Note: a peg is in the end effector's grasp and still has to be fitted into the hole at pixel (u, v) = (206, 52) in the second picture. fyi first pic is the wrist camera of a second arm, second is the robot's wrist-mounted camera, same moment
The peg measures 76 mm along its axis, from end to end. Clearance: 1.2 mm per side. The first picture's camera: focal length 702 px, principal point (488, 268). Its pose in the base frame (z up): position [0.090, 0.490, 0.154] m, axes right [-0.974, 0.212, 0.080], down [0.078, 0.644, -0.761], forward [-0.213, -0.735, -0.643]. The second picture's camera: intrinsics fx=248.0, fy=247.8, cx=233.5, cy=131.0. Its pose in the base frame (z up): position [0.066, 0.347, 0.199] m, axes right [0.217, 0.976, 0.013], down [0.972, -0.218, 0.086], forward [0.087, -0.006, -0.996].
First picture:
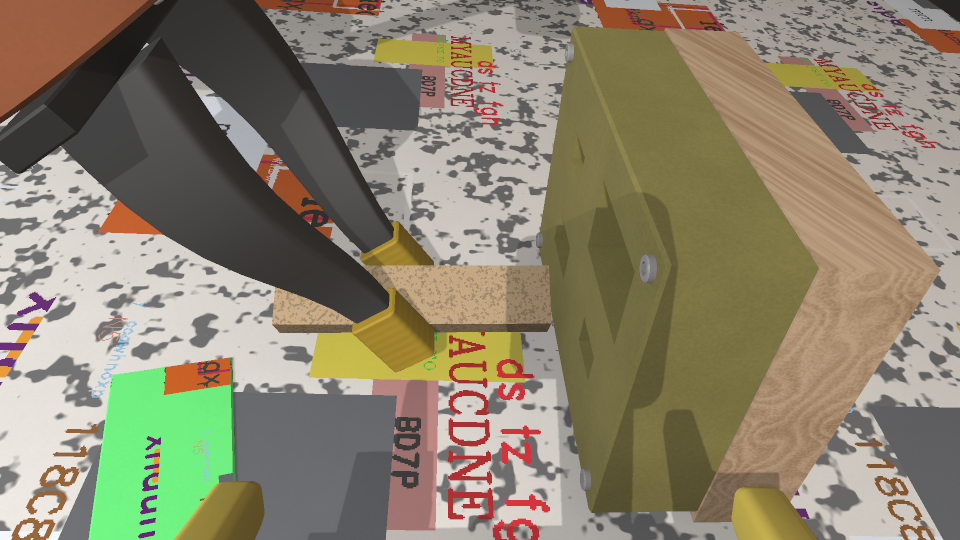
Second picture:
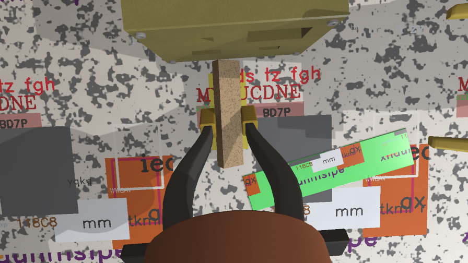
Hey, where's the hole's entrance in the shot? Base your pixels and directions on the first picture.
(561, 243)
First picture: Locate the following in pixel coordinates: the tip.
(547, 298)
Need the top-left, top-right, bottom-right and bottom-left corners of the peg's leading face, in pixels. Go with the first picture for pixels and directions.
(548, 265), (551, 323), (547, 331), (544, 276)
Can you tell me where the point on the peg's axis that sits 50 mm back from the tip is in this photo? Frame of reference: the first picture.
(372, 299)
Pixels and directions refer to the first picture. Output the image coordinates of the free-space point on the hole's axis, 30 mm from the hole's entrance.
(458, 240)
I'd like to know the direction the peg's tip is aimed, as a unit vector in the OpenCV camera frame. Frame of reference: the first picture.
[1.00, 0.00, 0.05]
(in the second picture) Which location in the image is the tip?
(225, 60)
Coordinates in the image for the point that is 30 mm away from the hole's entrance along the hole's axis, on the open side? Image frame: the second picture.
(209, 97)
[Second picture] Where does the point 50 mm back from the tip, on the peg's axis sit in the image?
(229, 130)
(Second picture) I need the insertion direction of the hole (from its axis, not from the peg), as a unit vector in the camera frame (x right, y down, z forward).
[-0.07, -0.99, -0.09]
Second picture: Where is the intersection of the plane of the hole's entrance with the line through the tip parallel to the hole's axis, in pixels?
(225, 54)
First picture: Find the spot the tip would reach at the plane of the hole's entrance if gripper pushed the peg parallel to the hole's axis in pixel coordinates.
(562, 299)
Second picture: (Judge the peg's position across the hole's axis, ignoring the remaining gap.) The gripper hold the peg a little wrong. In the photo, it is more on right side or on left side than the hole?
Right side
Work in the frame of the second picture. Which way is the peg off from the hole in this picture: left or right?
right
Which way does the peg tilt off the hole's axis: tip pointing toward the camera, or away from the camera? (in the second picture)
toward
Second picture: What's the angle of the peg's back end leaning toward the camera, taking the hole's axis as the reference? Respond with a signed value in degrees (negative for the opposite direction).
-3
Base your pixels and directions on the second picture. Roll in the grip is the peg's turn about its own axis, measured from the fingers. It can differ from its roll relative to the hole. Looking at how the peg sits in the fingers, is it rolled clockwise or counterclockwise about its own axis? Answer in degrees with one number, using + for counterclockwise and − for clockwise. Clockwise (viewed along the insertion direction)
-31
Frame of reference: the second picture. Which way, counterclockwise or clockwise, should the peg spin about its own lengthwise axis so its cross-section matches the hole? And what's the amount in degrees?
counterclockwise, 31 degrees
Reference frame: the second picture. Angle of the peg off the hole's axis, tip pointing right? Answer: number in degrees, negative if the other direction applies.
1
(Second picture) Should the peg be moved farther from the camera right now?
No
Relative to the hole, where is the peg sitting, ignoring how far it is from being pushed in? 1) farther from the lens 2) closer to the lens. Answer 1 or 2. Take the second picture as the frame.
1
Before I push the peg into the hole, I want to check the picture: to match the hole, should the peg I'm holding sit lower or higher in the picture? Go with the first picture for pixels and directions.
higher
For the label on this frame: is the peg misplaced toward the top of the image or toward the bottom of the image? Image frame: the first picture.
Bottom
